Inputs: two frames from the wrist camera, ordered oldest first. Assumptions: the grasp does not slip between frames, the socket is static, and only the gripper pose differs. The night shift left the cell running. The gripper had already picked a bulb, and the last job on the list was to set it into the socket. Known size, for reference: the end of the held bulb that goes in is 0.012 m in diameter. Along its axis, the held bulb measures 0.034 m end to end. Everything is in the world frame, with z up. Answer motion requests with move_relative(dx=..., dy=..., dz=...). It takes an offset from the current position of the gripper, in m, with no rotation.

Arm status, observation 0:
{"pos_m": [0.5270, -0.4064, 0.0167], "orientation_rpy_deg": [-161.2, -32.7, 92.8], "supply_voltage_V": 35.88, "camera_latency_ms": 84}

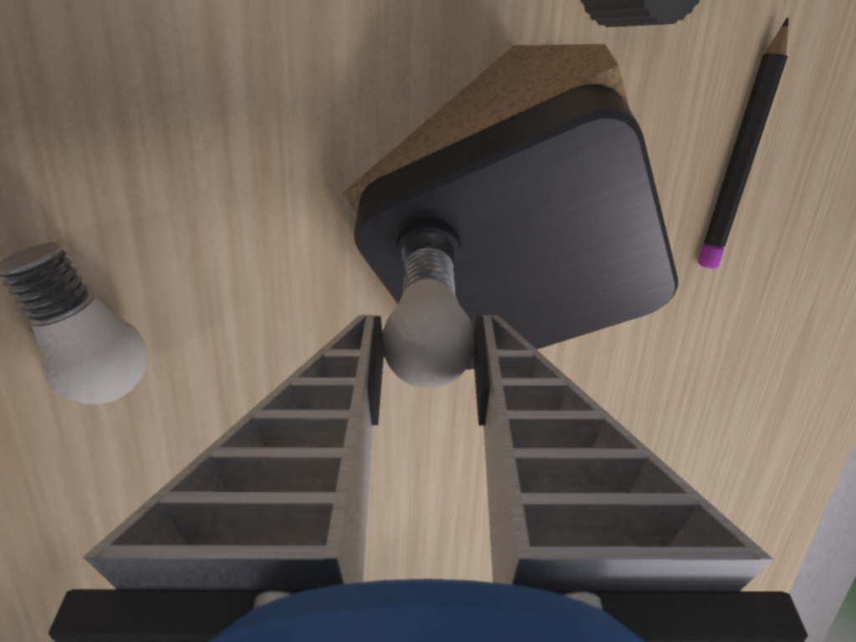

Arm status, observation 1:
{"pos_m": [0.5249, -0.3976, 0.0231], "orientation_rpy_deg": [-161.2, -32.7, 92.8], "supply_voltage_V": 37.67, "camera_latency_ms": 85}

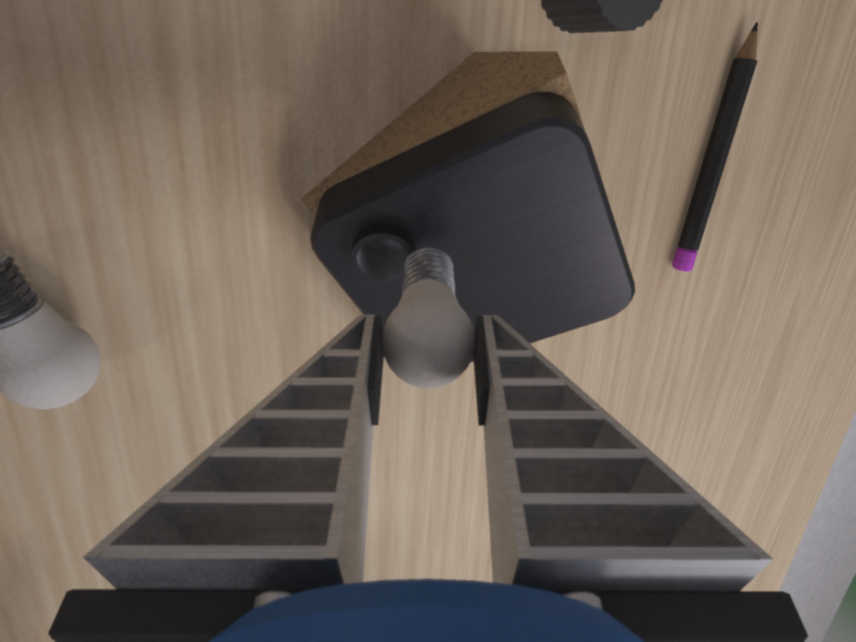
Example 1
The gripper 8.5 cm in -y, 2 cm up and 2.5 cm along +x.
move_relative(dx=0.0250, dy=-0.0850, dz=0.0200)
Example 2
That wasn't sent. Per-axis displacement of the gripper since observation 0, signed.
[-0.0021, 0.0088, 0.0064]
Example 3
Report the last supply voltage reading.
37.67 V
